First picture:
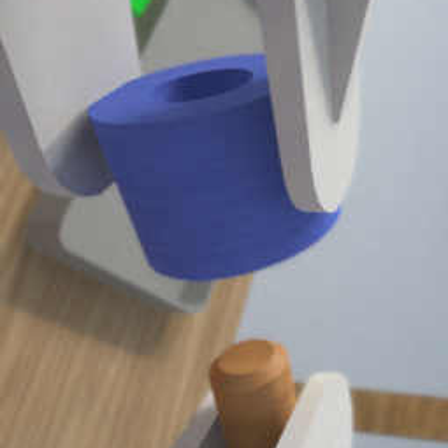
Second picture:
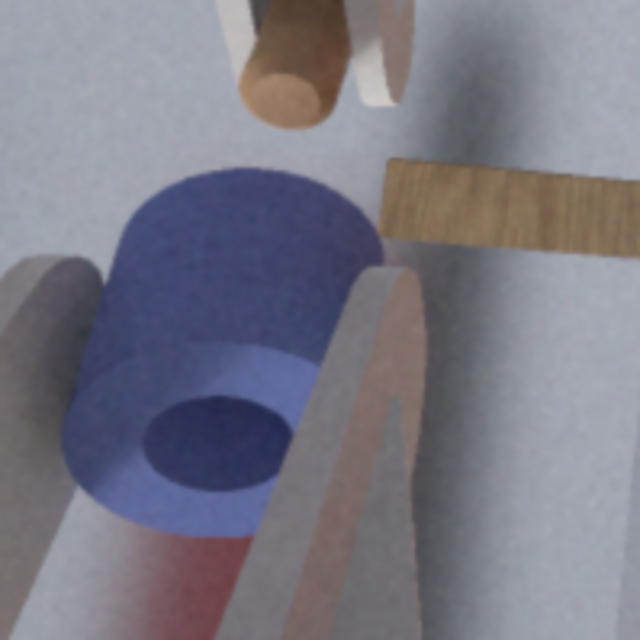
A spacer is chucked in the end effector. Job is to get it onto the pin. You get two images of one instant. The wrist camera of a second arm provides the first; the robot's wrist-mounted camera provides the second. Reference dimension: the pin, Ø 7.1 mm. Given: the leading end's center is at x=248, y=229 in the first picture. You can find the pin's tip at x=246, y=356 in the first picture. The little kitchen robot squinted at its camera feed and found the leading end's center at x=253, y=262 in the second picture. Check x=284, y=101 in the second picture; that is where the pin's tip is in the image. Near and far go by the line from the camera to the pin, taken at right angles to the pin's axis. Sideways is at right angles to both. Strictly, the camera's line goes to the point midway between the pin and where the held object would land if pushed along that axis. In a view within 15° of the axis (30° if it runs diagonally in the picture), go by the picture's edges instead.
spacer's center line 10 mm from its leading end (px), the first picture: x=216, y=131
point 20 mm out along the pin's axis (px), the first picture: x=202, y=167
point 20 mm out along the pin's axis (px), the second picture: x=206, y=311
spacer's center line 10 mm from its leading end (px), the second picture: x=231, y=383
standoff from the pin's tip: 10.9 mm
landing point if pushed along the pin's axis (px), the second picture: x=290, y=155
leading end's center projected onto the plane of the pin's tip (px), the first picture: x=267, y=322
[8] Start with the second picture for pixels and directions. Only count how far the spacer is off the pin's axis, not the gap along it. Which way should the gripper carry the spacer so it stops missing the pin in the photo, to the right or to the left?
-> It should carry it to the left.
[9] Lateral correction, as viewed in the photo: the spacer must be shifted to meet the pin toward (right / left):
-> Left
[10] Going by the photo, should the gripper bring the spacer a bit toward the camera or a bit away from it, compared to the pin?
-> A bit toward the camera, 4.7 mm.
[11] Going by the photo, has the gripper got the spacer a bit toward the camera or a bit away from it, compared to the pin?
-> A bit away from the camera, 4.7 mm.
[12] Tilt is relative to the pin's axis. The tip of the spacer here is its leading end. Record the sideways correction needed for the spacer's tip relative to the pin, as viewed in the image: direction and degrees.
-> Right, 6°
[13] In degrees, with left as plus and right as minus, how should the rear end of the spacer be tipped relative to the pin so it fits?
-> +6°
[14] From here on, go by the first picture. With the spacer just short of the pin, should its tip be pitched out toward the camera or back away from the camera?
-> Back away from the camera
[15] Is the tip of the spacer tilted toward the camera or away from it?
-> toward
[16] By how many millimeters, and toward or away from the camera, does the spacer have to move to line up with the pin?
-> 4.4 mm toward the camera.
